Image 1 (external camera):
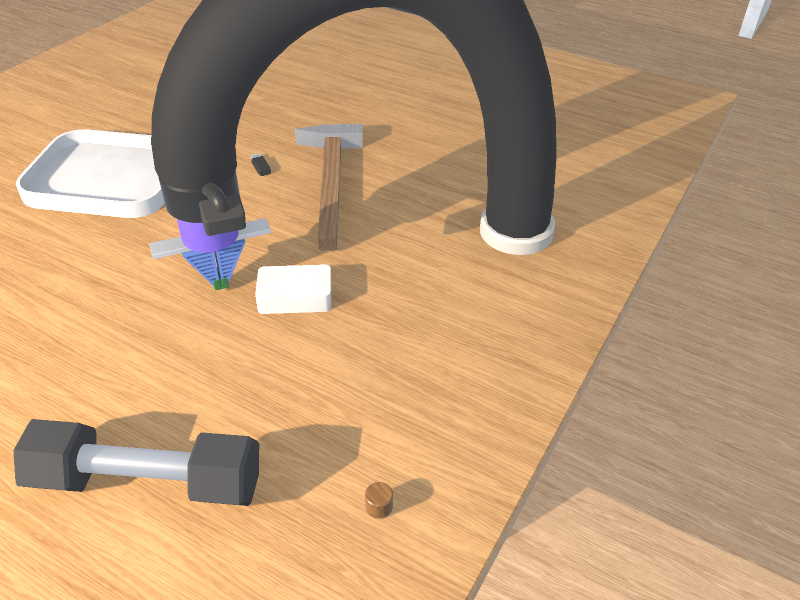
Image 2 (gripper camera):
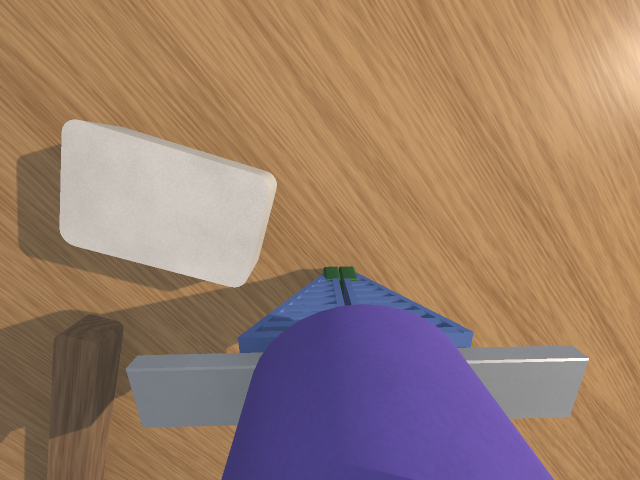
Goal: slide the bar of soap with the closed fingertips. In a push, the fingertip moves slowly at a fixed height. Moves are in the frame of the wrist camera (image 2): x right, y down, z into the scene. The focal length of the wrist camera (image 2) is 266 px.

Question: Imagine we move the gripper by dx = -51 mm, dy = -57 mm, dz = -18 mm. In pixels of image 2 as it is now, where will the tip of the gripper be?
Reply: [228, 166]

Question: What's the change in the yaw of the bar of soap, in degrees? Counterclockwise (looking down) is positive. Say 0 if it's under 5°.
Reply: 31

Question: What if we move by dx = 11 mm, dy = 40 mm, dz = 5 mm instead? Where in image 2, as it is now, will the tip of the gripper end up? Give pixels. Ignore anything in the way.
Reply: [359, 356]
